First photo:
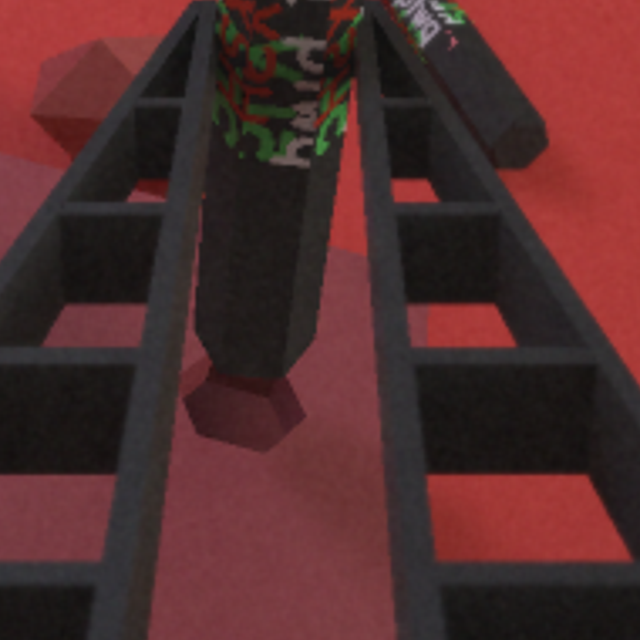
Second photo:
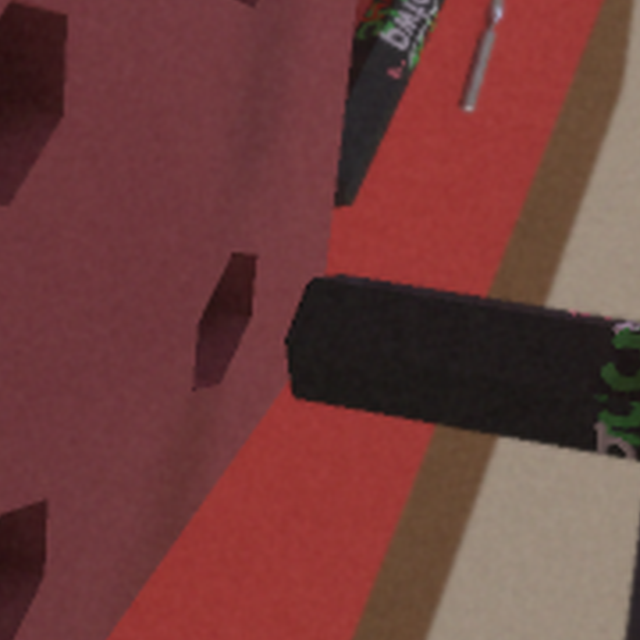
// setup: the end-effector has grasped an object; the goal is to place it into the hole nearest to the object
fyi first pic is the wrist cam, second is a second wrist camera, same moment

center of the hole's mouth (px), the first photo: (240, 398)
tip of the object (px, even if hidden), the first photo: (253, 338)
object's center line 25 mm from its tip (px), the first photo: (269, 198)
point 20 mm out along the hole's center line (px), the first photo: (278, 289)
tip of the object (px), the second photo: (312, 333)
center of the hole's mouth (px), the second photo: (226, 320)
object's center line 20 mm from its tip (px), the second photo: (471, 361)
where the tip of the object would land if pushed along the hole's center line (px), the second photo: (228, 311)
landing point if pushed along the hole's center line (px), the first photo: (234, 394)
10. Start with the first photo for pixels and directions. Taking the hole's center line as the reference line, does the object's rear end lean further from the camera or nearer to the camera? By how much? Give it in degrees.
nearer, 6.2°
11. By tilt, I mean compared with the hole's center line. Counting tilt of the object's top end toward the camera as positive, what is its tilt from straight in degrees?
6.2°
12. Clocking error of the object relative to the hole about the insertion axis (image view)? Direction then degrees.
CCW 4.9 deg
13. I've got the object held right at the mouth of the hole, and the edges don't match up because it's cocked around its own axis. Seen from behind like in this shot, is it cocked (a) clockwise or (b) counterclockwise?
b
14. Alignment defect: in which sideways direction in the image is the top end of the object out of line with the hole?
Left
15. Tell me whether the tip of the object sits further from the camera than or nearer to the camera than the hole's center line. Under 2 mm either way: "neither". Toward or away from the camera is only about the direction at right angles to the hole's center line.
neither
